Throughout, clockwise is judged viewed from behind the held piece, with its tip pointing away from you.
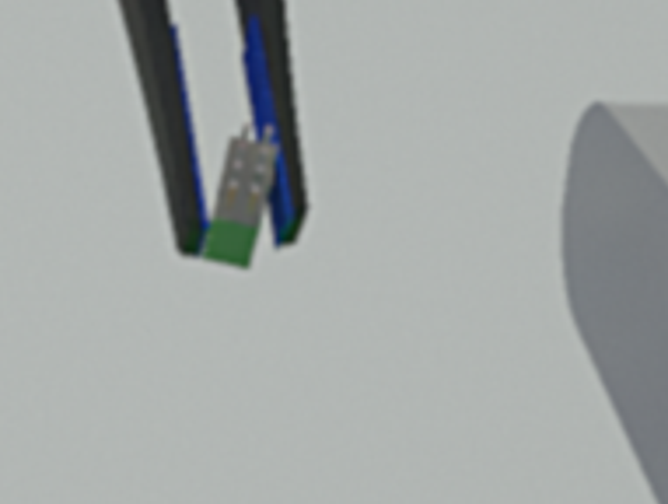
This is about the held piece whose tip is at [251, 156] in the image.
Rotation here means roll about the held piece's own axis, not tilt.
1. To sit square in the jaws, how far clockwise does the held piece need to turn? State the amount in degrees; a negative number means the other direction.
20.8
